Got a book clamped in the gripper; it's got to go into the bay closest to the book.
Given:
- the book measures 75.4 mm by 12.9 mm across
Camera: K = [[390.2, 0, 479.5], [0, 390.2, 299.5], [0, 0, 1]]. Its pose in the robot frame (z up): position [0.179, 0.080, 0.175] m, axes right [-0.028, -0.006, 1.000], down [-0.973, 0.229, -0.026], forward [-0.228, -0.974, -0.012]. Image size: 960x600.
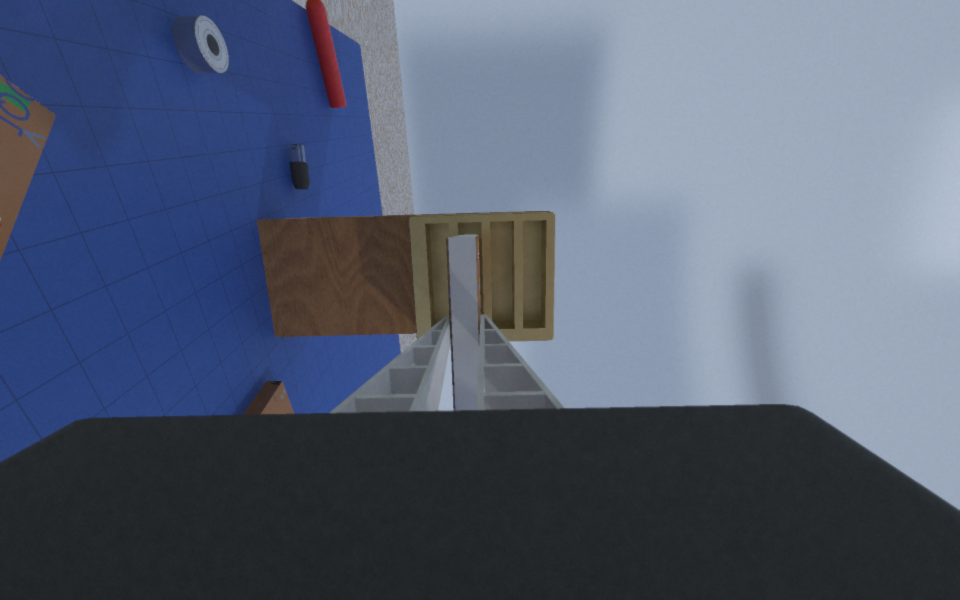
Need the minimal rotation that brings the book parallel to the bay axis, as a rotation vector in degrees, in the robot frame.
[-1, 0, 3]
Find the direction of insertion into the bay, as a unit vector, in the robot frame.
[0.00, -1.00, 0.00]
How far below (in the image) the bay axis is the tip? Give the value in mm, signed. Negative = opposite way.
6.5
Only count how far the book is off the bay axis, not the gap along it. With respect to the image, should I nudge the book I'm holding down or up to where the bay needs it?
up
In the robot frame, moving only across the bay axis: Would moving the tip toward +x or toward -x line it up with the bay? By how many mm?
6.5 mm +x
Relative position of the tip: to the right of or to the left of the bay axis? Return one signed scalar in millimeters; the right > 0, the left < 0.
-0.1
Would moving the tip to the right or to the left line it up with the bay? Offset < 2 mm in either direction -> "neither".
neither
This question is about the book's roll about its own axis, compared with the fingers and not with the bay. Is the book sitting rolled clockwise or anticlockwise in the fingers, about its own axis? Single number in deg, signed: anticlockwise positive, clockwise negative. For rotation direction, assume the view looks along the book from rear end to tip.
0.0
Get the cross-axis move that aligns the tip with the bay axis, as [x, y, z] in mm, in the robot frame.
[6.5, 0.0, 0.3]
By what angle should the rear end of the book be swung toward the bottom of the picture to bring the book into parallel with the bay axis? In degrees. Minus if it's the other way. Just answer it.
3.2
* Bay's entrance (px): (471, 277)
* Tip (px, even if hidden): (471, 287)
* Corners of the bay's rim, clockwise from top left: (457, 222), (481, 222), (484, 329), (461, 330)
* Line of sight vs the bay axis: 10.1°
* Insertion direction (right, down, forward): [0.01, -0.23, 0.97]
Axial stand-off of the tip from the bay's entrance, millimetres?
Hard to tell from nearly end-on: probably 0 to 20 mm. A side view would help.
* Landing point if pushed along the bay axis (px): (471, 286)
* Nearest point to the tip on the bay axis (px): (471, 278)
